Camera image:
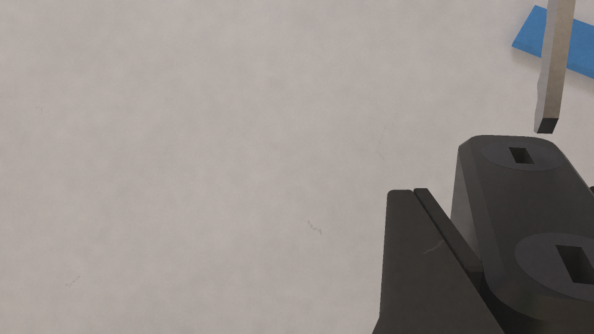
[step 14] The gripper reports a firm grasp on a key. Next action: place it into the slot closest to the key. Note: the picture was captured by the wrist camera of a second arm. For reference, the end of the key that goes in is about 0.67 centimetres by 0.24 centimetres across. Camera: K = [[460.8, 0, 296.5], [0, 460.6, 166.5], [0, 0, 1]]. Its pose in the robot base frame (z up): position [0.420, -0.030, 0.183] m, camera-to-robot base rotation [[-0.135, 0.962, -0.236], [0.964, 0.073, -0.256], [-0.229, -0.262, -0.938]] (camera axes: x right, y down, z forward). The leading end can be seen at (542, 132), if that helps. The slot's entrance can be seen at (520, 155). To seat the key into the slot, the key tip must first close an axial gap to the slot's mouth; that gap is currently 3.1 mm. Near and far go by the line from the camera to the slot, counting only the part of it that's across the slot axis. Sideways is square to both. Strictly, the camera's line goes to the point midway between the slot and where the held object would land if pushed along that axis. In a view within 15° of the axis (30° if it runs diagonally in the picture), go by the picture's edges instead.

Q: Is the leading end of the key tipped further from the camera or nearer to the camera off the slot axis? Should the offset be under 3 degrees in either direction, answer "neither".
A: nearer
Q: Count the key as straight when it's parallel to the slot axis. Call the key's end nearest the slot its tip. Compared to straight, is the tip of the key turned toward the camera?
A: Yes
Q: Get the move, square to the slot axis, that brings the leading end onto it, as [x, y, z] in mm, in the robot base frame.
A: [2.1, -3.5, 2.5]
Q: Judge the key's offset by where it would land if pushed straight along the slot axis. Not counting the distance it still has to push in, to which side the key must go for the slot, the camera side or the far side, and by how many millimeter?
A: To the camera side, 4 mm.
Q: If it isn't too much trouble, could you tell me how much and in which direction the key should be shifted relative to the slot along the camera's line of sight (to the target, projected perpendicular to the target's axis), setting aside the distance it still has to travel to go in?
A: 4 mm toward the camera
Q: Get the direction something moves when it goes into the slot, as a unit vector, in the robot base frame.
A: [0.77, 0.00, -0.63]
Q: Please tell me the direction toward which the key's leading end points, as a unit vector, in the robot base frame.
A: [0.88, 0.00, -0.48]
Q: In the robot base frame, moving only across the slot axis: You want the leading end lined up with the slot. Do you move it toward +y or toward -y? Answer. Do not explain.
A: -y
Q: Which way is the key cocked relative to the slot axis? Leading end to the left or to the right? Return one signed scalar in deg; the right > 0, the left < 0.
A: 3
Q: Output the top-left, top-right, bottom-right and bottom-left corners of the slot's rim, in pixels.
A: (508, 147), (525, 148), (534, 164), (516, 163)
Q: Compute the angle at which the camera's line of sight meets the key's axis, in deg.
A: 82
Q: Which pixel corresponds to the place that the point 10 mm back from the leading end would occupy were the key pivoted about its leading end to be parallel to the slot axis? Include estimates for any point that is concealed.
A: (553, 74)
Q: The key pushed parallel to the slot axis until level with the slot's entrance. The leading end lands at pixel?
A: (539, 149)
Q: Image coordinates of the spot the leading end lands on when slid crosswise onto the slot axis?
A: (523, 138)
